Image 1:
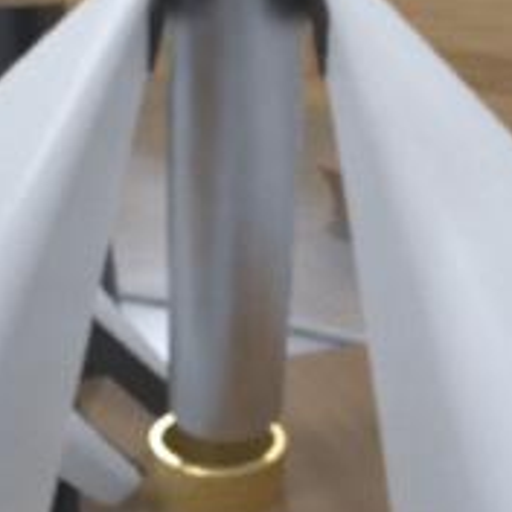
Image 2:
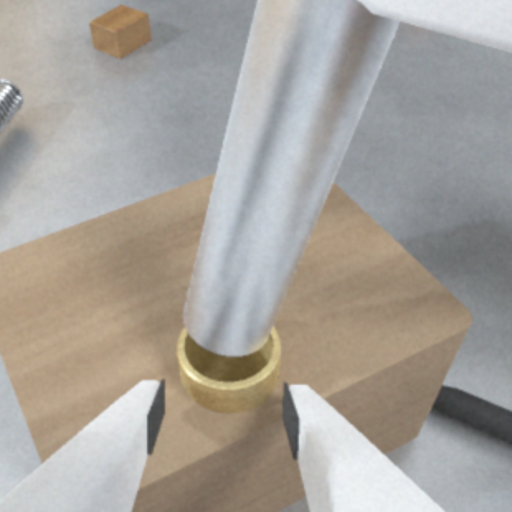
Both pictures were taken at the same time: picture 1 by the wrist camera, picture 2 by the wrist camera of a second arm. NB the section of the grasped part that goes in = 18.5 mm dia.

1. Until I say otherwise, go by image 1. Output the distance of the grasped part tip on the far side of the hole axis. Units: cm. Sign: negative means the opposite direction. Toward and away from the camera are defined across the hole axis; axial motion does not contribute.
0.01
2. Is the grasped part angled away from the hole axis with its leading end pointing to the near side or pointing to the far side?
far side
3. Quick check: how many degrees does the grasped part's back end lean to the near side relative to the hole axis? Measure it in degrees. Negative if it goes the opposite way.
13.7
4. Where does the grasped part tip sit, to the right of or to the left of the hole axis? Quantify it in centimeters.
0.11 cm right
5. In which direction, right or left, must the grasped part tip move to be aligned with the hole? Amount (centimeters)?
0.11 cm left
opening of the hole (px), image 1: (217,437)
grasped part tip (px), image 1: (225,403)
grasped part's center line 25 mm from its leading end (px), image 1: (230,281)
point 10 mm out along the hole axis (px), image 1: (219,386)
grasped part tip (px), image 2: (226,320)
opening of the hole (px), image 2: (228,344)
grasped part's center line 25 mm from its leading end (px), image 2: (256,228)
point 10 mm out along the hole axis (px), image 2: (227,315)
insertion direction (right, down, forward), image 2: [0.05, 0.61, 0.79]
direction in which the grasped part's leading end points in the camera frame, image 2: [-0.18, 0.64, 0.75]
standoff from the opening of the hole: 0.68 cm
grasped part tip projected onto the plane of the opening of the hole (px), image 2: (227,340)
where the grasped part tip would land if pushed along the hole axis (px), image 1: (224,437)
